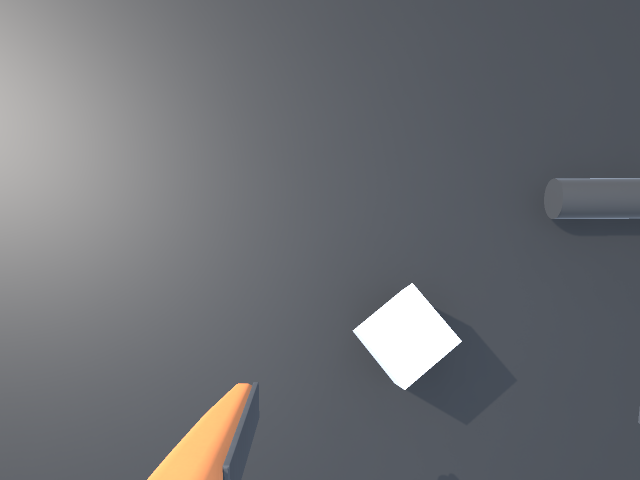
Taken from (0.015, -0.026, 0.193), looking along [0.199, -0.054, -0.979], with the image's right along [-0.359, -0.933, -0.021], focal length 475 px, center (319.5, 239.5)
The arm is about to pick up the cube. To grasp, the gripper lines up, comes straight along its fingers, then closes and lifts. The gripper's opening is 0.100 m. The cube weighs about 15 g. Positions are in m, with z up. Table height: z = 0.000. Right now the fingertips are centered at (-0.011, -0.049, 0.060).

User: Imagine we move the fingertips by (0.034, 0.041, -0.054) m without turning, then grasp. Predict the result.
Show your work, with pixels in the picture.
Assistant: Open fingertips: (150, 335) and (410, 337)
Their height above the table: 0.006 m
Way in: a finger hits the cube at (423, 372).
Answer: A finger hits the cube on the way in.

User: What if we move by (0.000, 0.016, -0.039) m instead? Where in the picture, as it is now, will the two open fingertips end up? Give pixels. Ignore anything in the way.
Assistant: (230, 403) and (523, 407)
